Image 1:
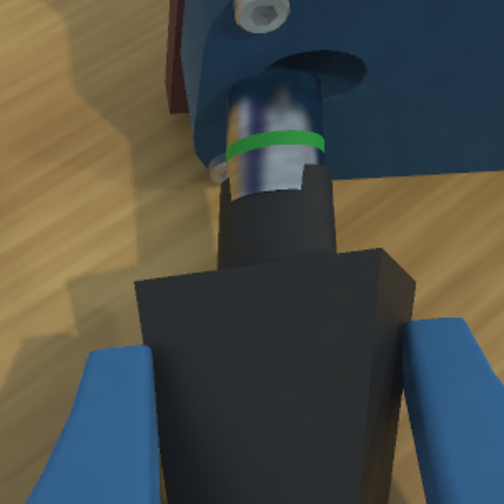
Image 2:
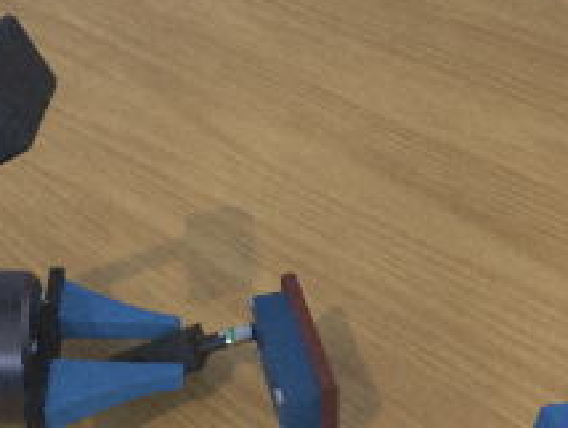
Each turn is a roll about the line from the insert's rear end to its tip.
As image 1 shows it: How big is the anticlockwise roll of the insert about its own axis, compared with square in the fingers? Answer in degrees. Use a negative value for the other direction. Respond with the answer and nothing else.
23
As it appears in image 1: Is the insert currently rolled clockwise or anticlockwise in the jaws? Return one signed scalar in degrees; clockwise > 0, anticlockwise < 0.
-23
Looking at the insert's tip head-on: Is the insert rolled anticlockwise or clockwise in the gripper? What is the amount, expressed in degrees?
23 degrees clockwise
